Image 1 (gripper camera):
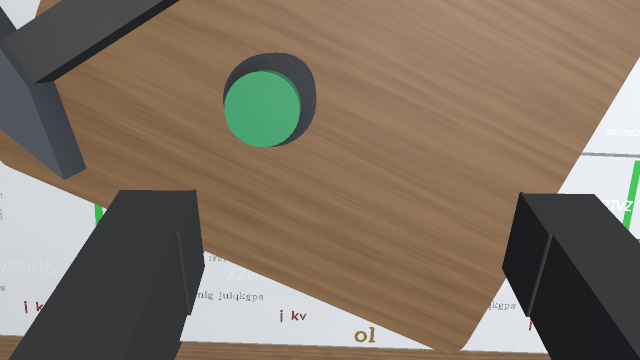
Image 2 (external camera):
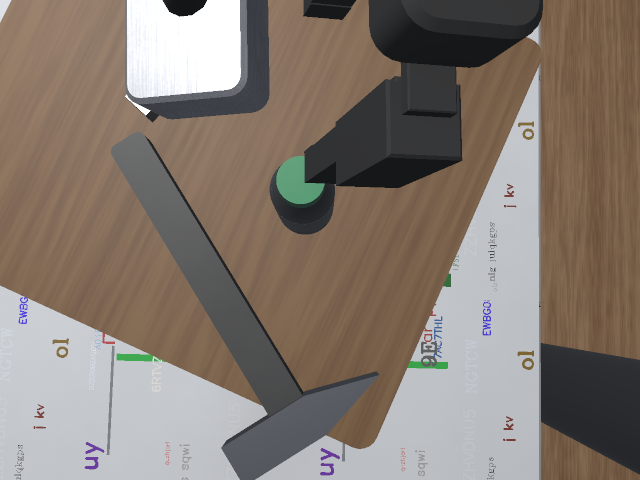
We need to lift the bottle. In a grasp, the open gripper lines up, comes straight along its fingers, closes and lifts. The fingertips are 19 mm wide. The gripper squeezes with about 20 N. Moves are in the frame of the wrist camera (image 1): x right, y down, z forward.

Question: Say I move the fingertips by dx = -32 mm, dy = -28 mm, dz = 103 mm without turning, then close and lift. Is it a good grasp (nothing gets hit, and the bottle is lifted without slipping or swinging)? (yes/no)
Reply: yes

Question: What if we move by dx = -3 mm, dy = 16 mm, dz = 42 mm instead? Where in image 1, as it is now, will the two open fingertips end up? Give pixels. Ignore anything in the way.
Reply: [226, 272] and [446, 273]

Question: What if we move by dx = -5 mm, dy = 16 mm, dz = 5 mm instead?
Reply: [182, 304] and [476, 306]
